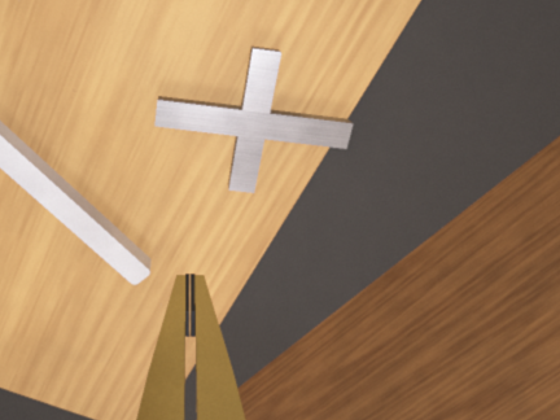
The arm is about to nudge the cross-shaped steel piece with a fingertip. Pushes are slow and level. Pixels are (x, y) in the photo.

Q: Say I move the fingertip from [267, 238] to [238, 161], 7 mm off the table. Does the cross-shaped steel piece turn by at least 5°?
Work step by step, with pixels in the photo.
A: In the photo, it goes mostly up.
The center of mass is at [252, 122].
The push's line passes left of the center of mass.
Pushing up, left of the center of mass, turns it clockwise.
Answer: Yes.
